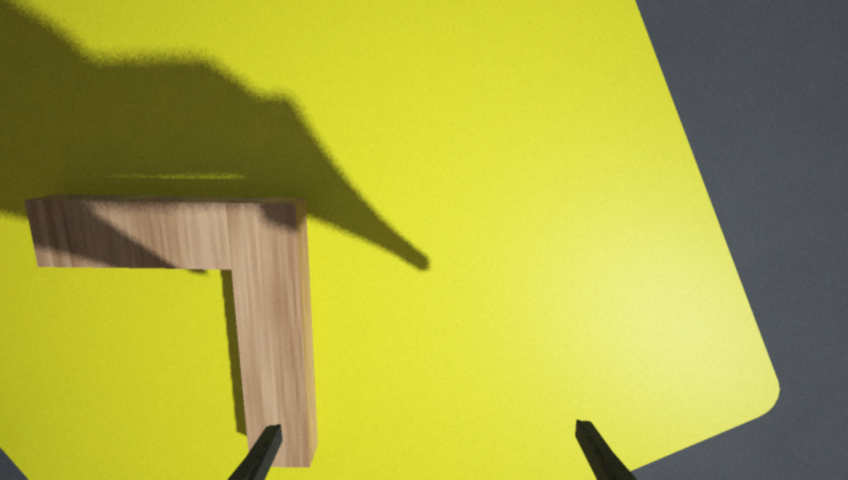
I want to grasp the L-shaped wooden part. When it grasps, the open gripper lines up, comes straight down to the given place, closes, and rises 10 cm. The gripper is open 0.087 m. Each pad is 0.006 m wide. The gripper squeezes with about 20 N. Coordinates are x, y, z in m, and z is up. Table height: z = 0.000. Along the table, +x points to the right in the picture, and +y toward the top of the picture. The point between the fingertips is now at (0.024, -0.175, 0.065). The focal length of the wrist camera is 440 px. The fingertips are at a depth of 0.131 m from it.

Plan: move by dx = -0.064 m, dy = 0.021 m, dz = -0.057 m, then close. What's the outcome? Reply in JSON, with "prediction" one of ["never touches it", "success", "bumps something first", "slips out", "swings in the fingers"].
{"prediction": "success"}

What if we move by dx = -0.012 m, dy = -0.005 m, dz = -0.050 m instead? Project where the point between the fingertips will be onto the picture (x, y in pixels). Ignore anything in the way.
(399, 361)
